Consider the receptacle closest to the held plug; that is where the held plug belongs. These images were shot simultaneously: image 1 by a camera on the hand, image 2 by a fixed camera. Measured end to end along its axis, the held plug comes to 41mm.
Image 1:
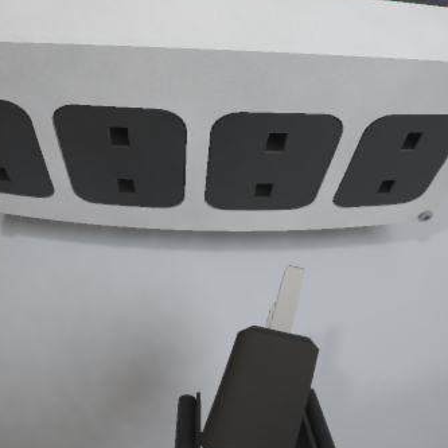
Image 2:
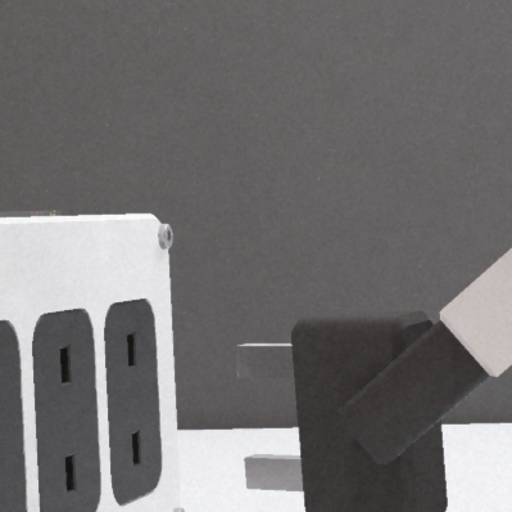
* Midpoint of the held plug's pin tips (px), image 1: (285, 291)
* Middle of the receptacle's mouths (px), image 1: (269, 169)
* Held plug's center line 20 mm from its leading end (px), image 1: (264, 370)
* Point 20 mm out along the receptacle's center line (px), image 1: (277, 229)
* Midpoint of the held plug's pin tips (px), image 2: (244, 416)
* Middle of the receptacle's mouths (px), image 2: (68, 419)
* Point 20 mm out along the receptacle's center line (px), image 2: (161, 417)
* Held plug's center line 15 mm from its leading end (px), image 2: (308, 417)
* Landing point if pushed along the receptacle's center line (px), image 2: (68, 419)
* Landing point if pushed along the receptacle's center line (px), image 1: (269, 169)

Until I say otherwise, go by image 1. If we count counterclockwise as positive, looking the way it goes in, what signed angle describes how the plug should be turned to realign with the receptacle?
-3°

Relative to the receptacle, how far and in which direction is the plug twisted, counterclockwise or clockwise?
It's twisted 3° counterclockwise.

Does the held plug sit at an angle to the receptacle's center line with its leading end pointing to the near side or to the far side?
Far side

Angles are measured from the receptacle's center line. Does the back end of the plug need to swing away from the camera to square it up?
Yes

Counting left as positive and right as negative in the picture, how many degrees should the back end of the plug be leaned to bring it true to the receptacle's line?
-18°

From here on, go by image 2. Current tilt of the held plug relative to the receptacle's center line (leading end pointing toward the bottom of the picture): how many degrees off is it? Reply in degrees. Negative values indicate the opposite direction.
-2

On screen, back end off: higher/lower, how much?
Lower, 2°
